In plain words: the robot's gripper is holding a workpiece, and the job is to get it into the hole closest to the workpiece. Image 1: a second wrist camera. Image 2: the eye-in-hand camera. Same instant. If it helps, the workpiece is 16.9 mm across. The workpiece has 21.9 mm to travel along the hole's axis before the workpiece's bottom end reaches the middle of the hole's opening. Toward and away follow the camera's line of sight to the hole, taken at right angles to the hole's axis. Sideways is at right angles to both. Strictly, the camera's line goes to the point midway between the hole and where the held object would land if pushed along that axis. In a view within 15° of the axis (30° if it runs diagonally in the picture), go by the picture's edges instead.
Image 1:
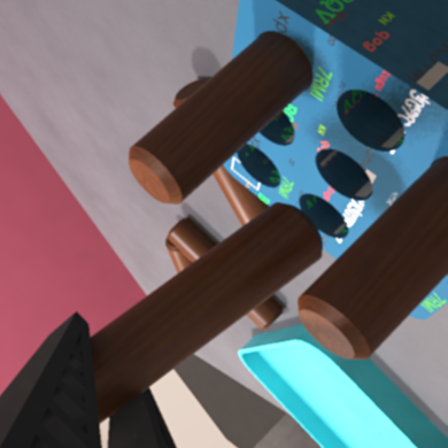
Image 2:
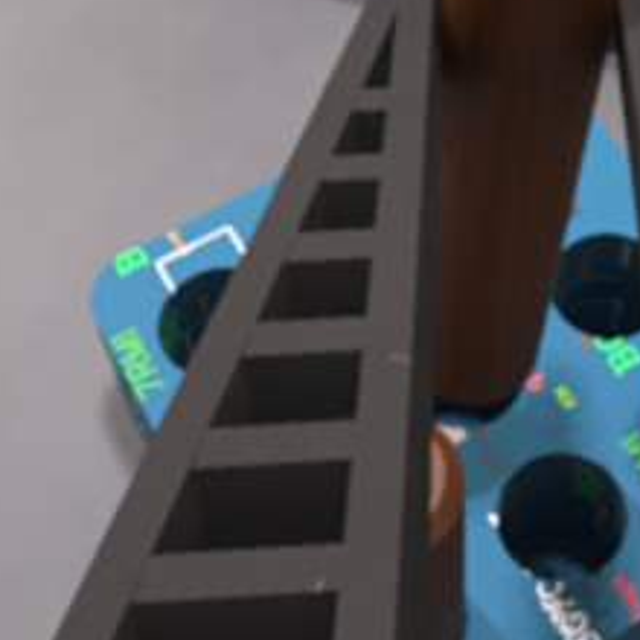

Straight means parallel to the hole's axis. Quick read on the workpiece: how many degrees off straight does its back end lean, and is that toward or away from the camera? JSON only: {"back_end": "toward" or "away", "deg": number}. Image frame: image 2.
{"back_end": "away", "deg": 5}
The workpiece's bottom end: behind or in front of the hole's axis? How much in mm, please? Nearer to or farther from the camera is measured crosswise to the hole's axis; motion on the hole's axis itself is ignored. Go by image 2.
8 mm in front
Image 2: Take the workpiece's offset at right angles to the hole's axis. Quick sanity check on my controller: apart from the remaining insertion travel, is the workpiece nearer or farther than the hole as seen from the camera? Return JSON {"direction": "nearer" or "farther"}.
{"direction": "nearer"}
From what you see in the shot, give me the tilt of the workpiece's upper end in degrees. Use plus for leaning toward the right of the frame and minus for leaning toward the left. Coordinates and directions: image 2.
6°
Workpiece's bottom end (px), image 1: [302, 226]
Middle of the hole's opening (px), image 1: [343, 175]
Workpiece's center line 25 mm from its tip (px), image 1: [219, 287]
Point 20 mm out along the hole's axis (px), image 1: [290, 225]
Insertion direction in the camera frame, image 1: [0.74, -0.65, 0.19]
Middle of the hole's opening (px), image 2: [463, 370]
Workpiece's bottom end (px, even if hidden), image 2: [469, 352]
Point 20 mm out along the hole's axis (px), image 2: [462, 299]
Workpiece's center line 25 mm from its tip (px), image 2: [490, 232]
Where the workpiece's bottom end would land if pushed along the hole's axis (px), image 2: [469, 427]
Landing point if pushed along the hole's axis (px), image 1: [362, 168]
